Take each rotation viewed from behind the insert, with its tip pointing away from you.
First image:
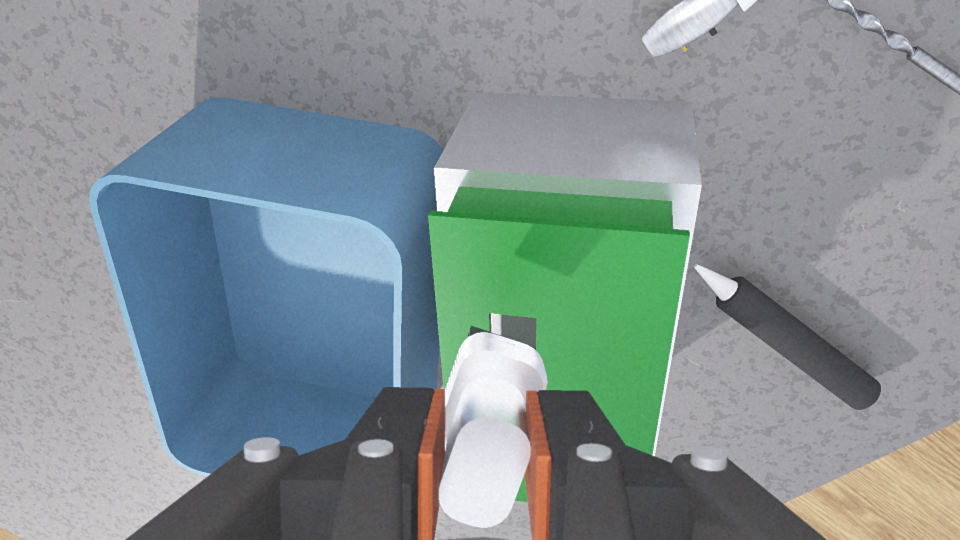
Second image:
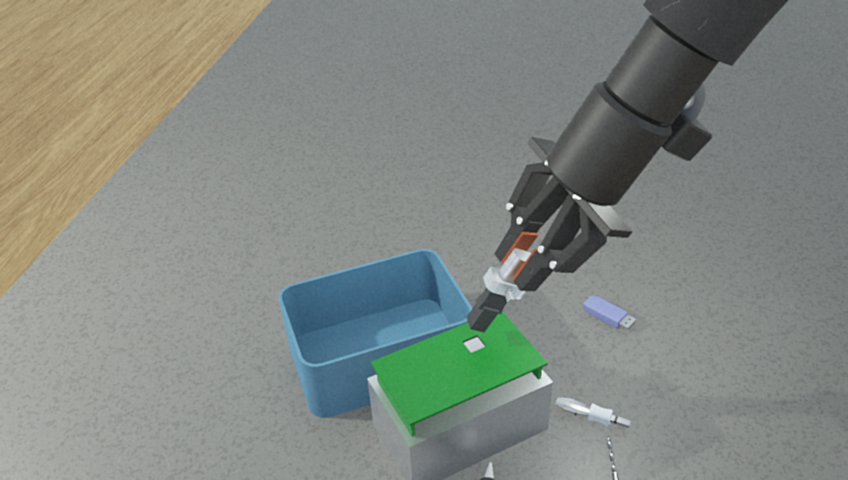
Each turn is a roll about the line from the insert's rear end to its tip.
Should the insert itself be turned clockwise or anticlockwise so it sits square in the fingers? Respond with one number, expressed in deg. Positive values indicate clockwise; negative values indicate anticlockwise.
-18
